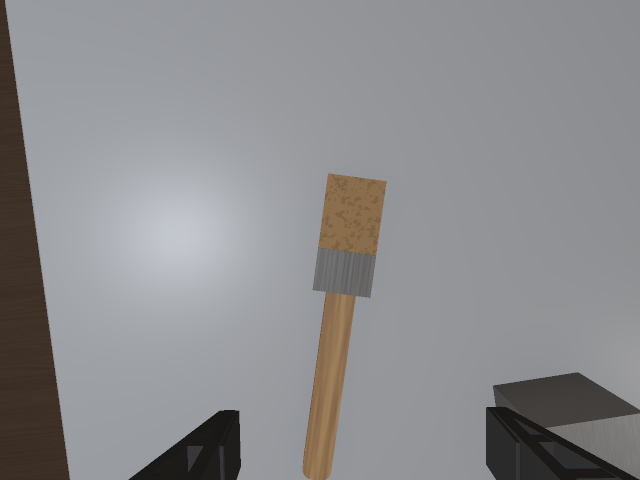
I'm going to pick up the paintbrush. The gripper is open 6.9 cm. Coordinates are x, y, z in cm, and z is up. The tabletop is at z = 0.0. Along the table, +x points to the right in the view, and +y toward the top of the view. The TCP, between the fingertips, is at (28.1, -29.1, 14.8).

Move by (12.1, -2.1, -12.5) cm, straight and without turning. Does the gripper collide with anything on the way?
No.

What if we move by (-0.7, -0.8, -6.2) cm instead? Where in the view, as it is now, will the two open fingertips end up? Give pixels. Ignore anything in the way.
(253, 380) and (413, 378)

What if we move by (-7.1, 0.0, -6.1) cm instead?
(104, 361) and (264, 359)
